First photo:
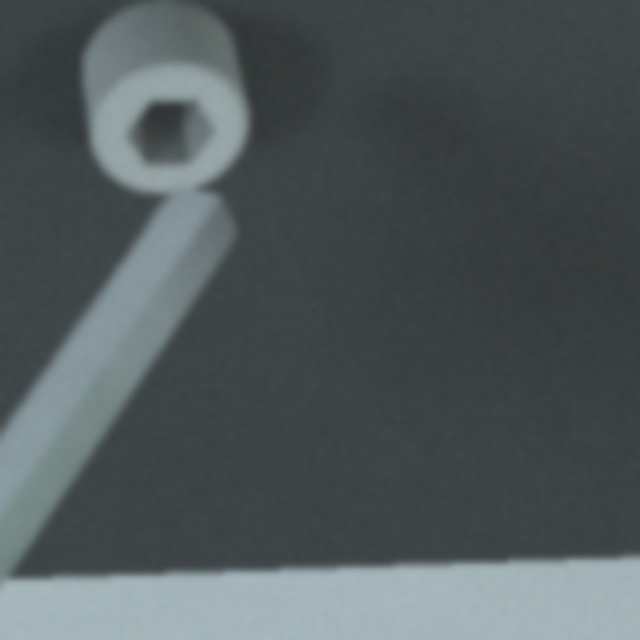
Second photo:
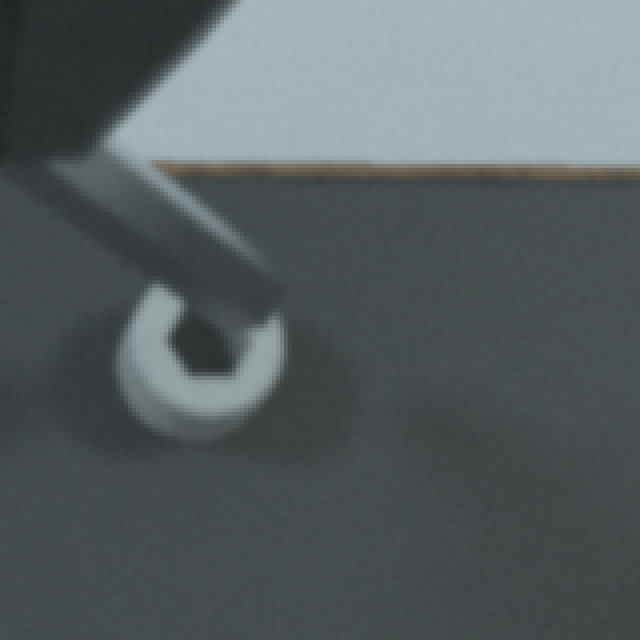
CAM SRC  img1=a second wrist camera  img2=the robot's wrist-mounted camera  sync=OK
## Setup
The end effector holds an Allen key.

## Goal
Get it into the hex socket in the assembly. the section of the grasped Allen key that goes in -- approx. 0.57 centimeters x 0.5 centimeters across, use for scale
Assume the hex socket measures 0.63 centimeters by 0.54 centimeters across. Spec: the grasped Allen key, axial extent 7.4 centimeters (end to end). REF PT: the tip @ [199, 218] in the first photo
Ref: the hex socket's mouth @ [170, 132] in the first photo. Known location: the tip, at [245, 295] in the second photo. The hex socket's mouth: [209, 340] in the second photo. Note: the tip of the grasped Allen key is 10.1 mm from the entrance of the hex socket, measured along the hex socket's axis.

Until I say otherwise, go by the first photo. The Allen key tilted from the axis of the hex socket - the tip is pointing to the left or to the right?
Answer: Right

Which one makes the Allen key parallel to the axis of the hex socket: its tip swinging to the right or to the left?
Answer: Left

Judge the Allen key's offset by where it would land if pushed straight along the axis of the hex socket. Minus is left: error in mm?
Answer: 0.9 mm

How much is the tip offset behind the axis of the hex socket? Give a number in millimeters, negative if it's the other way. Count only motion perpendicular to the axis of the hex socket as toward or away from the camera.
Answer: -0.3
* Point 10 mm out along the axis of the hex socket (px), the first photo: [186, 223]
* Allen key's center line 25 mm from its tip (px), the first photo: [40, 448]
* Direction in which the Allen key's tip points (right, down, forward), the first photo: [0.46, -0.65, 0.60]
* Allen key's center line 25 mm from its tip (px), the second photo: [107, 190]
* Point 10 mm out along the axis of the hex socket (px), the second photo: [234, 302]
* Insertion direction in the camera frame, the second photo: [-0.03, 0.36, 0.93]
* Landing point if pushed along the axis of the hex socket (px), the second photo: [220, 334]
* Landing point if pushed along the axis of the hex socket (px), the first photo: [182, 127]
